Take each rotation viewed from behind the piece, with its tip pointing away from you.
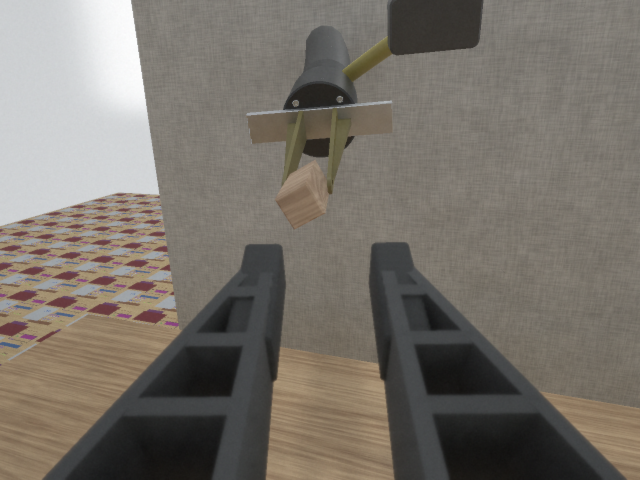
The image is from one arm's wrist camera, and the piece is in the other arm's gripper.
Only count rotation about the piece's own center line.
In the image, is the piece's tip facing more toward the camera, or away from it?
toward
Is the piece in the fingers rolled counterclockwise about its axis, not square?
no
